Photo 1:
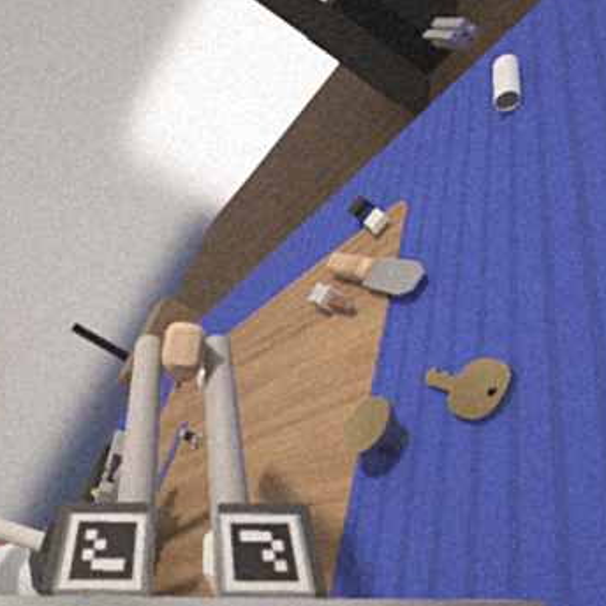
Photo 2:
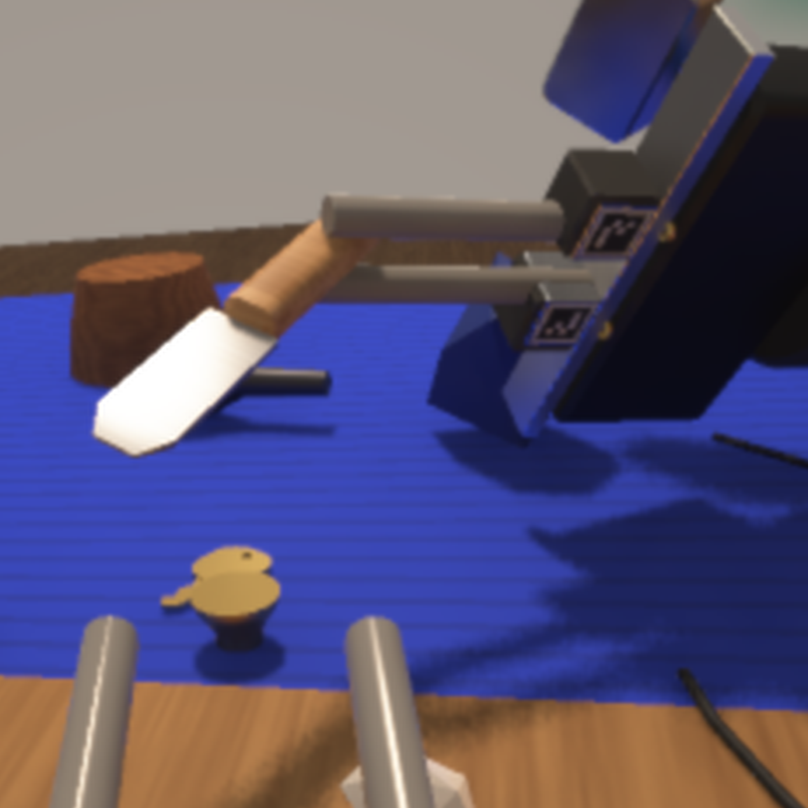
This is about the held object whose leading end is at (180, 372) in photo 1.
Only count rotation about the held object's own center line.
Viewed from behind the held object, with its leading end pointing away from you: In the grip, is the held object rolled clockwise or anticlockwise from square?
Clockwise
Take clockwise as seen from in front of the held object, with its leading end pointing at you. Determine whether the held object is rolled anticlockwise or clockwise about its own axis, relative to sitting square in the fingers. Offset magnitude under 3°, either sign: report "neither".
Anticlockwise
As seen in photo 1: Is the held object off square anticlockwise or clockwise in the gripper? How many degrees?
8° clockwise
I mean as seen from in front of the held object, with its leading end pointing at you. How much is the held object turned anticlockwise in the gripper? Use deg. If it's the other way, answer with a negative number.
8
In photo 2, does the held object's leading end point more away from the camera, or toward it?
Toward
